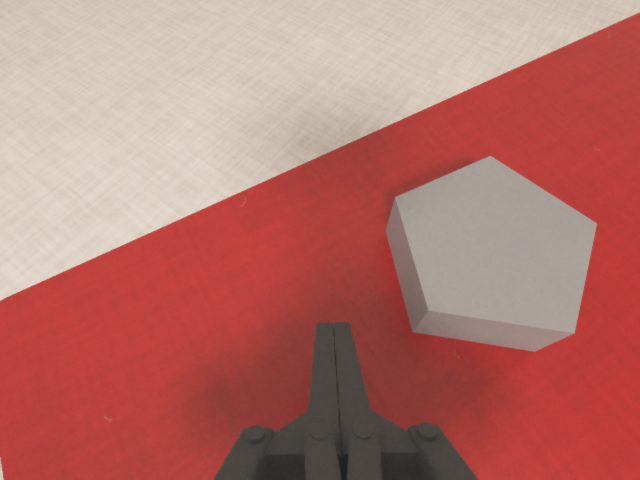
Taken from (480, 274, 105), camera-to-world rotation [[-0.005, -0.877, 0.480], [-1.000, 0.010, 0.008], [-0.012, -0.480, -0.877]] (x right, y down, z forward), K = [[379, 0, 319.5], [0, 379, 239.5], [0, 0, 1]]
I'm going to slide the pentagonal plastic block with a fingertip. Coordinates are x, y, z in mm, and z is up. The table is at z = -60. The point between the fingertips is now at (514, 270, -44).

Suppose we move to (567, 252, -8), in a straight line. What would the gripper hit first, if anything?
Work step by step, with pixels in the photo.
Path of the gripper's tip: (333, 347) to (380, 181)
Height above the table: 16 mm to 52 mm
Nothing is in the way.
Answer: Nothing
